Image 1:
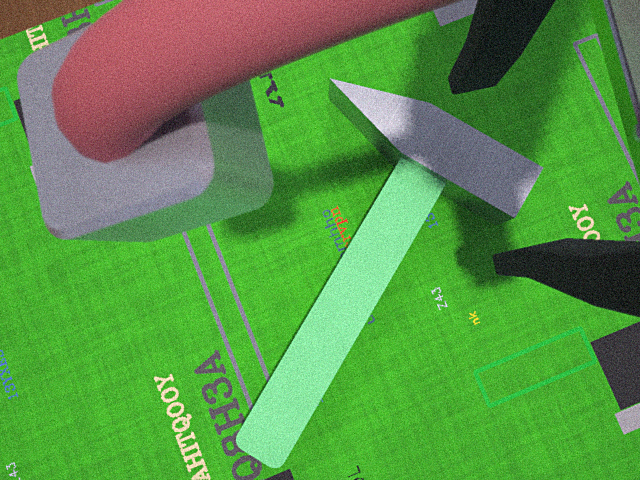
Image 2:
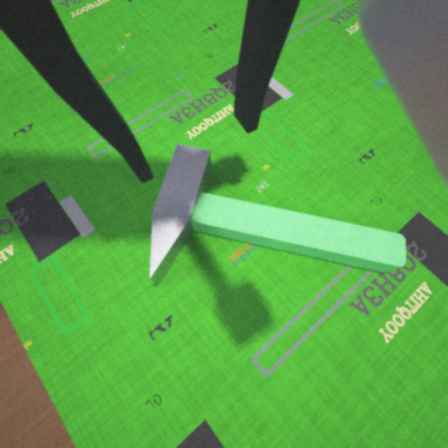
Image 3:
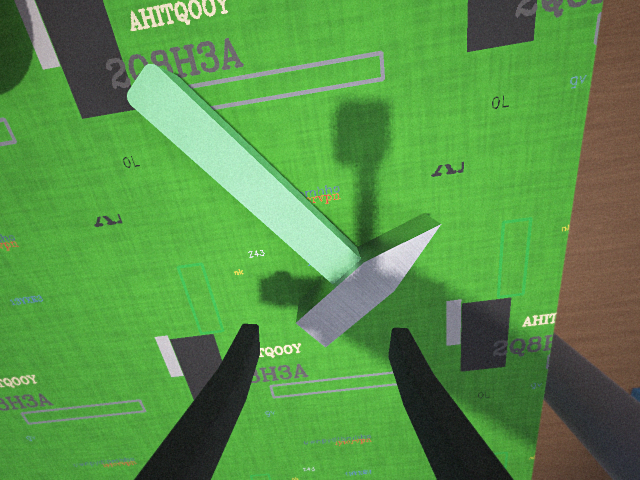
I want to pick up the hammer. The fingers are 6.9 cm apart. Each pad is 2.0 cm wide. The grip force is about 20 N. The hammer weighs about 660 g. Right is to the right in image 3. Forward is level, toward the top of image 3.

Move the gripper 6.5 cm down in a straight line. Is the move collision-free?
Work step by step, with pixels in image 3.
Path of the gripper's tip: (324, 341) to (324, 282)
Height above the table: 7.1 cm to 0.5 cm
After 4.2 cm, a finger hits the hammer at (389, 288).
Answer: No.
